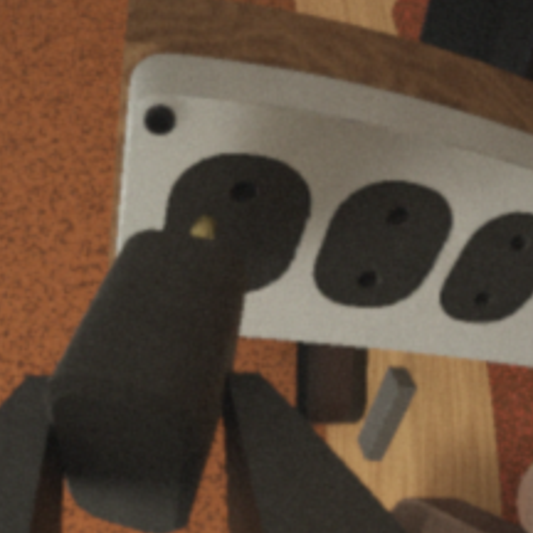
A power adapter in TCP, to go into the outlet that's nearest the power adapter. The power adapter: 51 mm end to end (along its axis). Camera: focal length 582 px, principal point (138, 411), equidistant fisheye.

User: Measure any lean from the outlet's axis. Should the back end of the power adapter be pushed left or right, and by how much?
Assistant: Right, 17°
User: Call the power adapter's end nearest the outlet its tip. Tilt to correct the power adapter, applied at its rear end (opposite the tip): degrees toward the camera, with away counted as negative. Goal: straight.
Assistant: -4°
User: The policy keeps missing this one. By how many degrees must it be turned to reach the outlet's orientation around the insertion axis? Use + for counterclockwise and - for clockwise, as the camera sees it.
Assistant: -6°
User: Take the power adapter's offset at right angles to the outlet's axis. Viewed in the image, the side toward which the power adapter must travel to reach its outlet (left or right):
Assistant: Right
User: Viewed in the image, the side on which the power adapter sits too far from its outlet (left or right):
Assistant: Left
